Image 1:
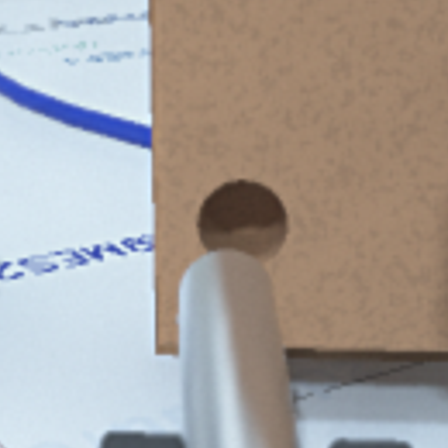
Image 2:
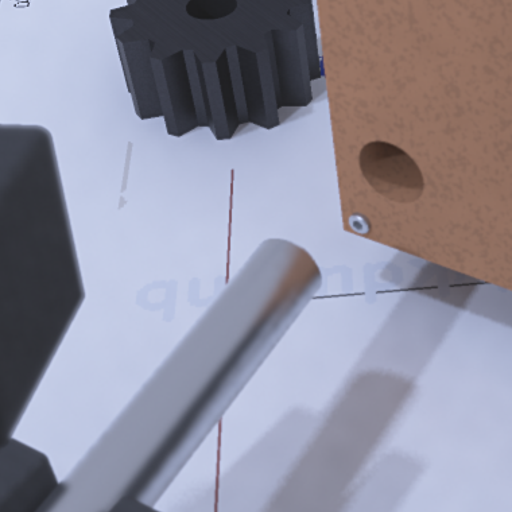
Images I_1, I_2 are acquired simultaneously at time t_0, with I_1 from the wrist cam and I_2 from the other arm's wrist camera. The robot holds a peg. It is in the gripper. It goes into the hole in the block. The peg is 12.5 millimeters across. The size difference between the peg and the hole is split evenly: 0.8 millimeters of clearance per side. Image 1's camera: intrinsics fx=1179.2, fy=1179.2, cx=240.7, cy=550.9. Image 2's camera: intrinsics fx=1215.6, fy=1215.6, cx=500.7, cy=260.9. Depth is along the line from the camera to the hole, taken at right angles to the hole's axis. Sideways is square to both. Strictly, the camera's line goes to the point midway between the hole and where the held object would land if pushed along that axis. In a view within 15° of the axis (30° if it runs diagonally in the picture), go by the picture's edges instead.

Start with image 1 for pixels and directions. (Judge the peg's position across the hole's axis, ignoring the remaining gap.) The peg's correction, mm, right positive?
2 mm

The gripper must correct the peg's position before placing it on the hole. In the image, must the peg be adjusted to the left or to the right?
To the right

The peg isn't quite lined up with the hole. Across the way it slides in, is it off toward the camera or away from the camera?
toward

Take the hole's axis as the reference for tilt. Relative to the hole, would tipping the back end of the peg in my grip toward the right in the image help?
No

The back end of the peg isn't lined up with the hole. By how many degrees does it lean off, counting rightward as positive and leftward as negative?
+3°

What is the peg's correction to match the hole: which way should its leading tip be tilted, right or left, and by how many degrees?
Right, 3 degrees
